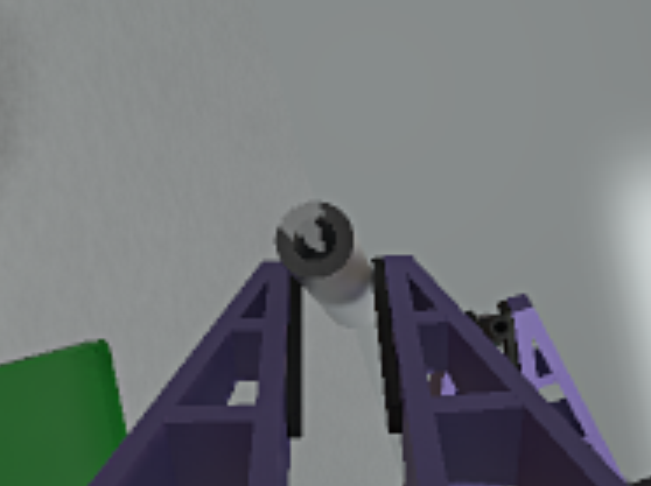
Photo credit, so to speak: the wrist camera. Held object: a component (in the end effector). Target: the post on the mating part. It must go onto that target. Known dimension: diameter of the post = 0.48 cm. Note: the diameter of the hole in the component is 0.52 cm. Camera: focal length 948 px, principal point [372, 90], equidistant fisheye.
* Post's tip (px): [500, 327]
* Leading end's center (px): [354, 300]
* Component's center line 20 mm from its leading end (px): [339, 278]
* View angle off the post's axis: 10°
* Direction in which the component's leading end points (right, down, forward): [0.09, 0.37, 0.92]
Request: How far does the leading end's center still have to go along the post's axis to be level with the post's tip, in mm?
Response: Can't tell exactly when looking along the axis: about 0 to 18 mm. A look from the side would settle it.
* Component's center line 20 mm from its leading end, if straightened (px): [356, 288]
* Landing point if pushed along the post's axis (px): [354, 304]
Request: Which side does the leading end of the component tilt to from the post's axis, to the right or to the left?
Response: Right
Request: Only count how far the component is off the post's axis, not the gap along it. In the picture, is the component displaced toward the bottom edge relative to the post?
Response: No
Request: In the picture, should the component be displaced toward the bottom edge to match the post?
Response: Yes
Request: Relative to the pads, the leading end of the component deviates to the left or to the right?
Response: Right
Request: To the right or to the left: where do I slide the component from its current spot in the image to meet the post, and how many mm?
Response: To the right, 25.2 mm
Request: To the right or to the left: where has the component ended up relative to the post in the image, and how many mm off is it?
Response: To the left, 25.2 mm
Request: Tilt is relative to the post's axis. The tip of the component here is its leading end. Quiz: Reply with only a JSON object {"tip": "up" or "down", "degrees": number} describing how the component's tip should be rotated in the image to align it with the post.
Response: {"tip": "up", "degrees": 4}
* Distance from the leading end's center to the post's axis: 25.6 mm
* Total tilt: 8°
